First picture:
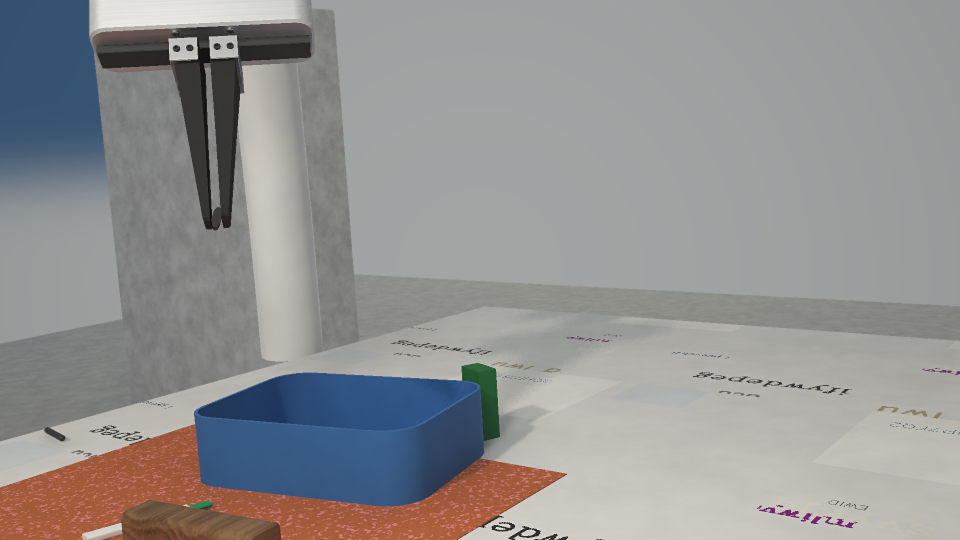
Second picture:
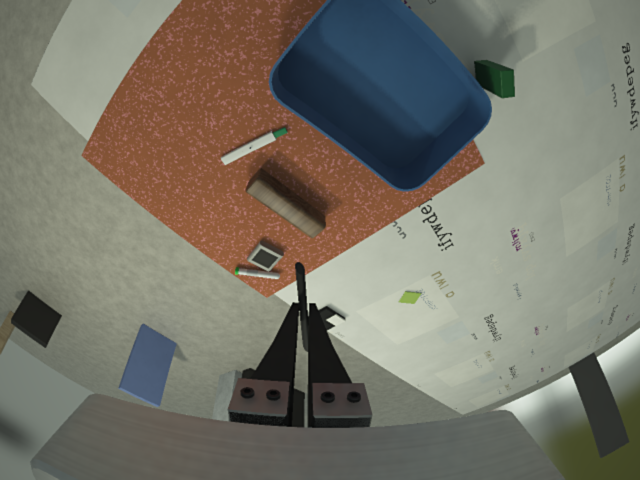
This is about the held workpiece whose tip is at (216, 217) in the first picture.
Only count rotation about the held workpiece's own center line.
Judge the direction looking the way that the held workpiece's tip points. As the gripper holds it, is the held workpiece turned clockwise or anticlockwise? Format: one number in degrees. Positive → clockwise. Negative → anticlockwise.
-15.6
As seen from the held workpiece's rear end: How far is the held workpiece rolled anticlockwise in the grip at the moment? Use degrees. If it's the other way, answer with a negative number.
15.6
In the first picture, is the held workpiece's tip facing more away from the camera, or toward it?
Toward
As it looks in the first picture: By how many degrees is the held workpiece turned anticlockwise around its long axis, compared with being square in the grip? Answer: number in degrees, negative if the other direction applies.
-15.6
